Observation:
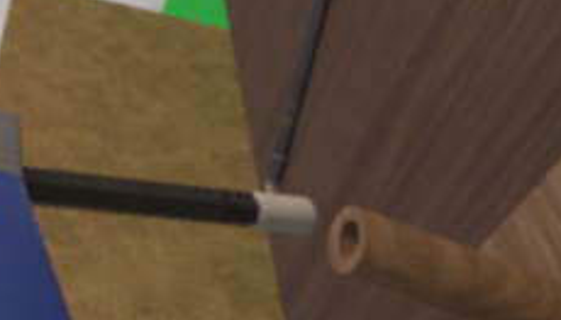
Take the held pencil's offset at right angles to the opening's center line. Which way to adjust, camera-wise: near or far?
Near.
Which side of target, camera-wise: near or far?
Far.
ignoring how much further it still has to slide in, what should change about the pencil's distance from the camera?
make it closer
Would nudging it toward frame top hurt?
Yes
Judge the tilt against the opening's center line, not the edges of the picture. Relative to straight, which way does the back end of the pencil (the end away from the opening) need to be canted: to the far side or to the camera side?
Far side
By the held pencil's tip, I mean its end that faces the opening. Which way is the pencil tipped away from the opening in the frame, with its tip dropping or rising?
rising
